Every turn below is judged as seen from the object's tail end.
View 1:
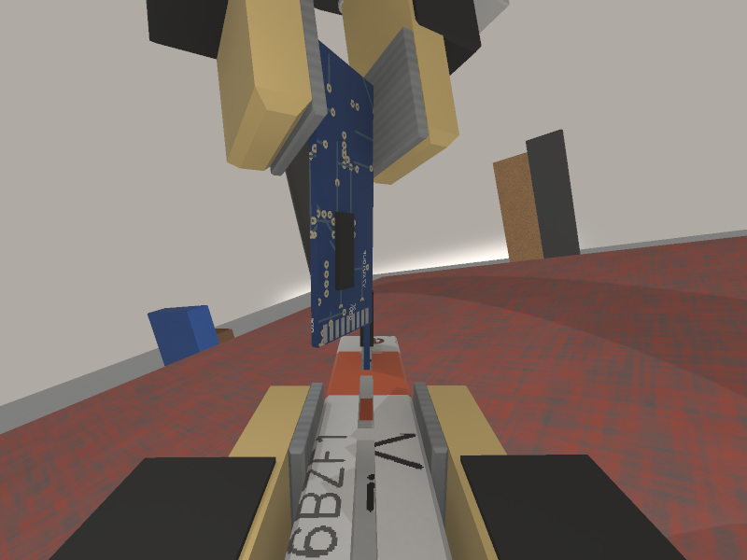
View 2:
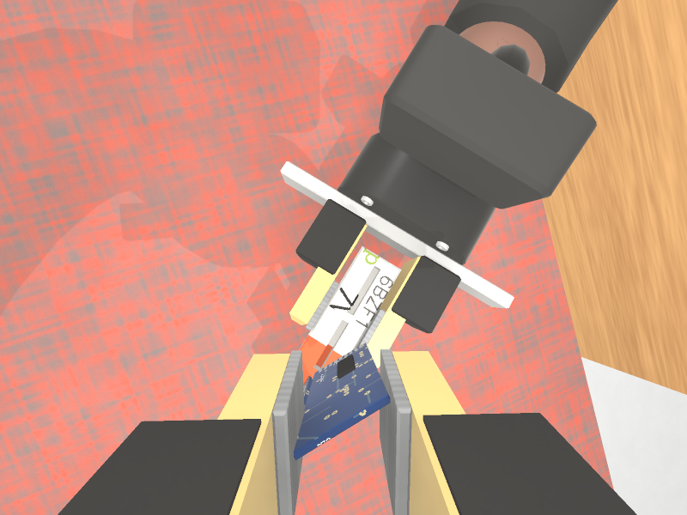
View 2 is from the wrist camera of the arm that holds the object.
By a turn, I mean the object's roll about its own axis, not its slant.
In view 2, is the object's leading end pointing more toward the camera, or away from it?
away
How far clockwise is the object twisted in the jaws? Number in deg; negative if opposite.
-29
